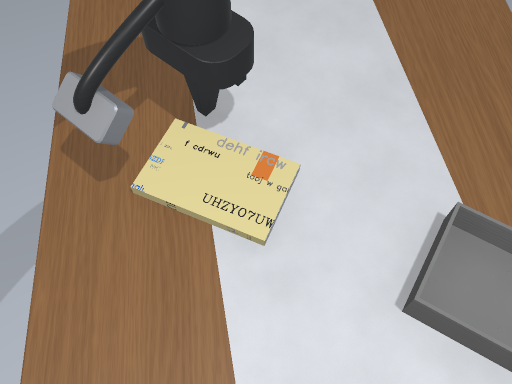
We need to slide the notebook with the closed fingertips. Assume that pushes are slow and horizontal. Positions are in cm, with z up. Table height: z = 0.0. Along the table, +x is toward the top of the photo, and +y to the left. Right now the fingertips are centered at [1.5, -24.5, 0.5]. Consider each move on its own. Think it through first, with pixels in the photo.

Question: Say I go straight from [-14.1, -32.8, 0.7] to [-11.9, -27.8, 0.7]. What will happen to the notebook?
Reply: Center of mass: [217, 178]
Path: [292, 249] to [235, 227]
Looking along the push, its line passes 4.0 cm left of the center of mass.
Pushing on the left turns it clockwise.
Answer: It slides, and turns clockwise by about 15° (seen from above).

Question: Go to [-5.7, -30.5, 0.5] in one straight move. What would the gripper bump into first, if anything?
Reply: Path of the gripper's tip: [206, 110] to [264, 169]
Height above the table: 0.5 cm to 0.5 cm
After 4.0 cm, a finger hits the notebook at [230, 138].
Answer: The notebook
